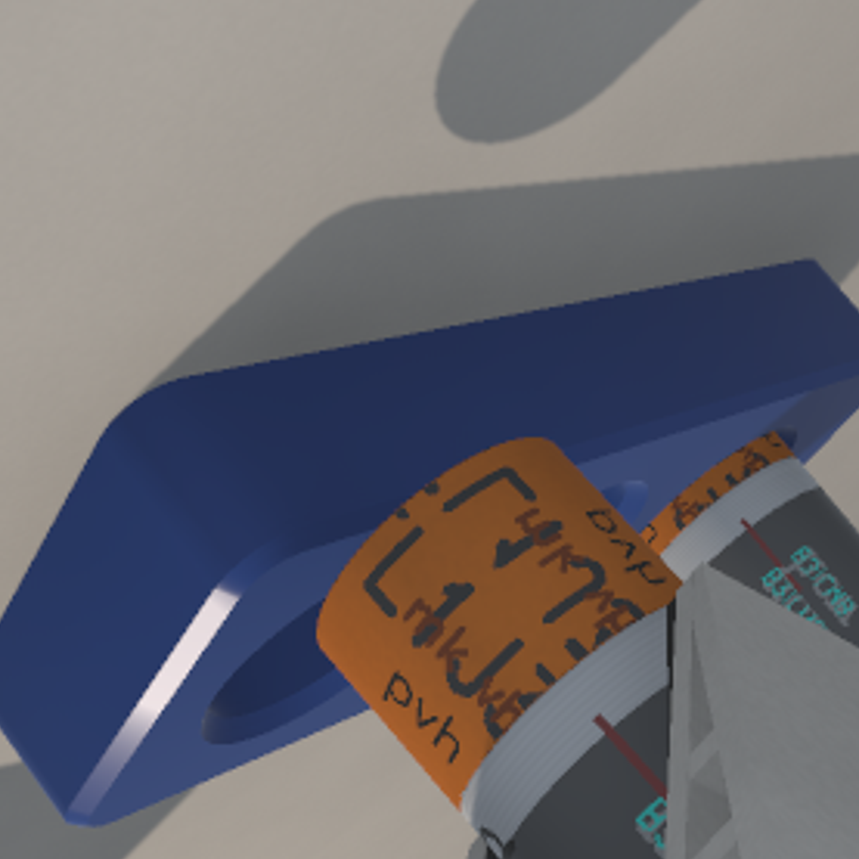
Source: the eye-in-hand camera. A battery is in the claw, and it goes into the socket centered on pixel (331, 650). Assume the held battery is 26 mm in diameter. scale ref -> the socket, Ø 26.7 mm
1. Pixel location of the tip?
(440, 547)

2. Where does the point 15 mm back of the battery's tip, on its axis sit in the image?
(554, 676)

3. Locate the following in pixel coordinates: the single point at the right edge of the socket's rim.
(436, 571)

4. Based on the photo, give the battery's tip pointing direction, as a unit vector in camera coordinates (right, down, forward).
[-0.66, -0.72, 0.23]

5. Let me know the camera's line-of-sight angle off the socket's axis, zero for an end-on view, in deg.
74

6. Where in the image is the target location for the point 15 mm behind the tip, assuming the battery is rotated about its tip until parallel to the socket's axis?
(548, 686)

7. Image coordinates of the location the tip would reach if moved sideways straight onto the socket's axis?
(374, 706)

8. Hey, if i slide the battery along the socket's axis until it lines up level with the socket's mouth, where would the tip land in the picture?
(388, 480)

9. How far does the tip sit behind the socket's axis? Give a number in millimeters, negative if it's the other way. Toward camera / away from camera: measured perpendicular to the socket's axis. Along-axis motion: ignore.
-30

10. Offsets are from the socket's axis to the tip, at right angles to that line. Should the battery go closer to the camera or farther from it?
Farther

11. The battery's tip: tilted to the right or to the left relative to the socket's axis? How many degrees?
3° left

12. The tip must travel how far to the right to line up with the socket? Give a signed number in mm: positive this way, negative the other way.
-14

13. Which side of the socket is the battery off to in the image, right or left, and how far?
Right, 14 mm

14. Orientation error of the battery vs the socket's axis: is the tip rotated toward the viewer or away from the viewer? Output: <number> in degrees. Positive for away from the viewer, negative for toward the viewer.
4

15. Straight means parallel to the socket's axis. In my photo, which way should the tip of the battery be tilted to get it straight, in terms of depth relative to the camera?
Toward the camera

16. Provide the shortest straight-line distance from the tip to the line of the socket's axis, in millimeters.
33
